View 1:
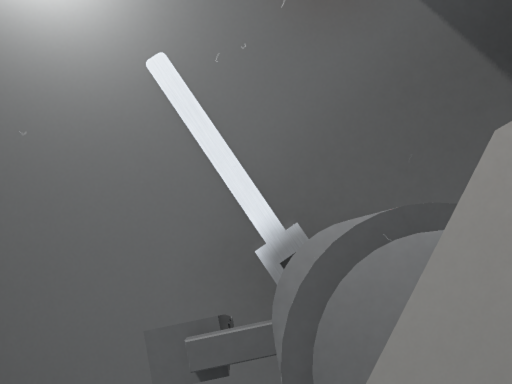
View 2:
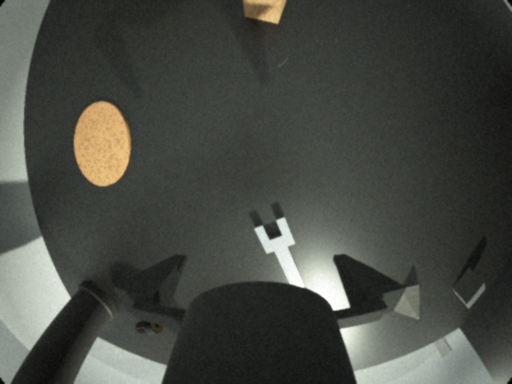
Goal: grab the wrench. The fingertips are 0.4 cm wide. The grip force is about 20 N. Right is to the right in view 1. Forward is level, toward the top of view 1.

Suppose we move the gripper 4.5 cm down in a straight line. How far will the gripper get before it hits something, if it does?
All the way
